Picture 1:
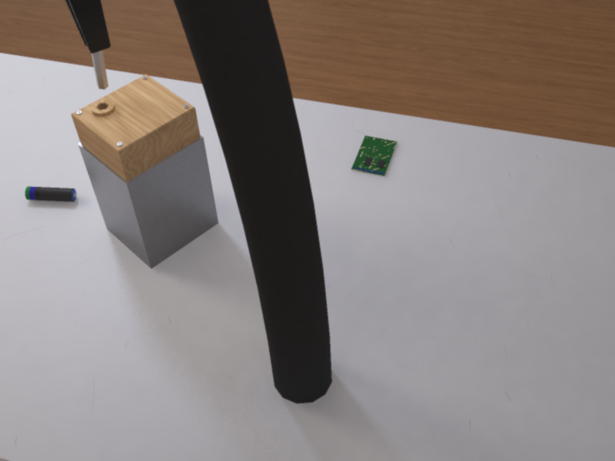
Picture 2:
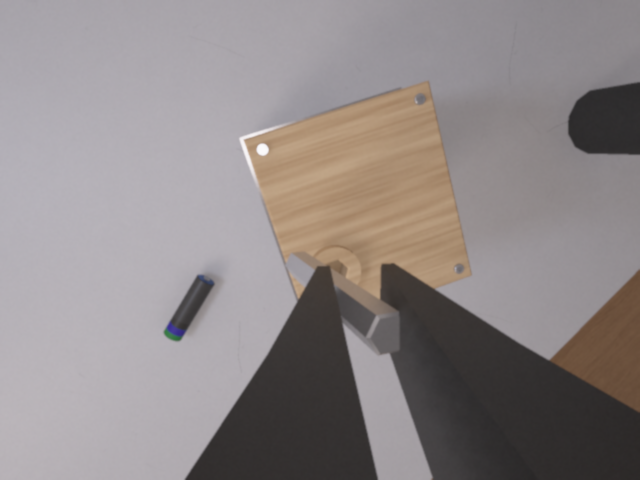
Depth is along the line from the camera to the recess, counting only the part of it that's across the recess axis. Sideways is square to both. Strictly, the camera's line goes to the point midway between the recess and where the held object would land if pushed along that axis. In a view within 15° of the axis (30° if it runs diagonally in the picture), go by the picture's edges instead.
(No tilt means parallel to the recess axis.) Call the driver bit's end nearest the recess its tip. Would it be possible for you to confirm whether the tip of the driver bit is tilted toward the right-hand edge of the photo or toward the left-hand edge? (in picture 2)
It is tilted toward the left-hand edge.
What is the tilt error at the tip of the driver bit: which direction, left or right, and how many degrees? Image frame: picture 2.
Left, 10.0°
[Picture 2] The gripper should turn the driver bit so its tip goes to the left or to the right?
So the tip goes to the right.
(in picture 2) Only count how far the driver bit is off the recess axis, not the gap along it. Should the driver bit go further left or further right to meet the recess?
right
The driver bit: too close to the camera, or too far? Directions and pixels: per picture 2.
Too close
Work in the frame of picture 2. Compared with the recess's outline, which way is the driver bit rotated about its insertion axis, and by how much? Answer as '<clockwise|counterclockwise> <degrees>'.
clockwise 15.5
